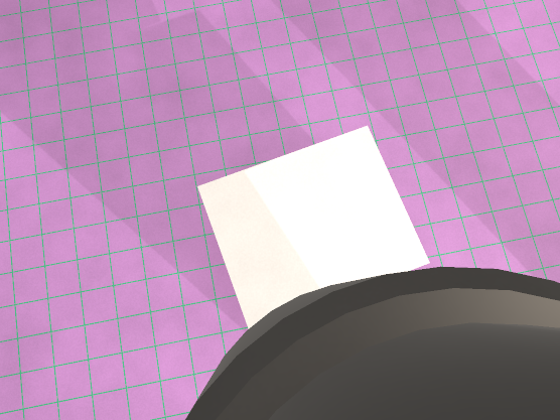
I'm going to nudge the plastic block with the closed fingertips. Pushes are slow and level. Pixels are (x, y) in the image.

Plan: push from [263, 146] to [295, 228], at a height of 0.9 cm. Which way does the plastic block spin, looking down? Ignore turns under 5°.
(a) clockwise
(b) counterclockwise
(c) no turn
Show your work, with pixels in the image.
In the image, it goes mostly down.
The center of mass is at [303, 235]. Projected to the push's height, it's at [298, 241].
The push's line passes through the center of mass.
Pushing down, through the center of mass, slides it with almost no turn.
Answer: c
